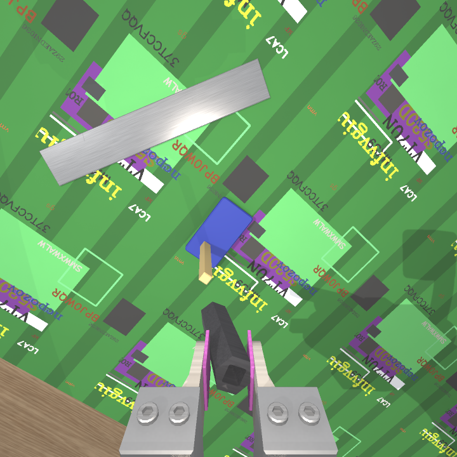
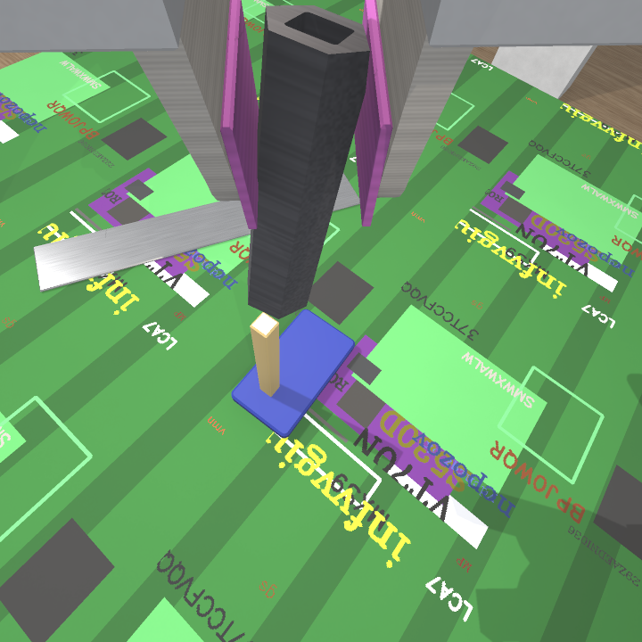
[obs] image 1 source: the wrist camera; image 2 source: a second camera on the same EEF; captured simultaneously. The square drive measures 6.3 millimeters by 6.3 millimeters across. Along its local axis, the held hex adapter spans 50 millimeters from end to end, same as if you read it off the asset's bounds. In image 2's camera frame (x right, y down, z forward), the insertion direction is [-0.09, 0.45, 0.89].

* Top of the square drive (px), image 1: [205, 278]
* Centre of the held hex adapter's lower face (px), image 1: [213, 314]
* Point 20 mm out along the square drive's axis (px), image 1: [205, 295]
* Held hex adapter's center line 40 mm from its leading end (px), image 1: [228, 358]
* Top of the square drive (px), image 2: [264, 323]
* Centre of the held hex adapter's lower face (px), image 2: [276, 293]
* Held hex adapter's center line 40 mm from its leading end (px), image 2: [306, 111]
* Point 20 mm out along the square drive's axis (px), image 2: [261, 288]
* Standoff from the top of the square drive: 28.8 mm
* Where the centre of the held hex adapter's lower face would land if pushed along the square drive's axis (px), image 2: [277, 344]
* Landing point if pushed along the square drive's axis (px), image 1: [212, 288]

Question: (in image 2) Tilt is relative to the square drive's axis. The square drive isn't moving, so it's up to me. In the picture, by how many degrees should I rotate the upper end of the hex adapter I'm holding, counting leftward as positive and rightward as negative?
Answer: 7°

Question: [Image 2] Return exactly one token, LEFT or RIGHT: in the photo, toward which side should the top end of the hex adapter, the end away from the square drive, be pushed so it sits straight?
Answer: LEFT

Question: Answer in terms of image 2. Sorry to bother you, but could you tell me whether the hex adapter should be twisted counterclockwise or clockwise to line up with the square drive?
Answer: Clockwise

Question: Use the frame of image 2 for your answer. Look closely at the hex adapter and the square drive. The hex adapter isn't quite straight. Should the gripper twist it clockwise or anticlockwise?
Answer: clockwise

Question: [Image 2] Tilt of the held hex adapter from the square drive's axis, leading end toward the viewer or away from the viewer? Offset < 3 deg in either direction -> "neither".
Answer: Toward

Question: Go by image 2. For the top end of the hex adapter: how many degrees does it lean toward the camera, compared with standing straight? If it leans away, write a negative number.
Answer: -8°

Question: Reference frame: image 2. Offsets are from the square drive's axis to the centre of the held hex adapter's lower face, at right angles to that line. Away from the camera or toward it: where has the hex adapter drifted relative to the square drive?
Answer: Toward it

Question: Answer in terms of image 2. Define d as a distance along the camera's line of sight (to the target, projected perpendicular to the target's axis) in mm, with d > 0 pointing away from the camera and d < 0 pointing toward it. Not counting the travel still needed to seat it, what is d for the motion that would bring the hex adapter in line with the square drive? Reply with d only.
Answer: 6.9

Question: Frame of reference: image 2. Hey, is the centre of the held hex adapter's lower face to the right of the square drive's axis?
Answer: Yes

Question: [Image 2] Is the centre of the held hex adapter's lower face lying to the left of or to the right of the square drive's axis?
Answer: Right
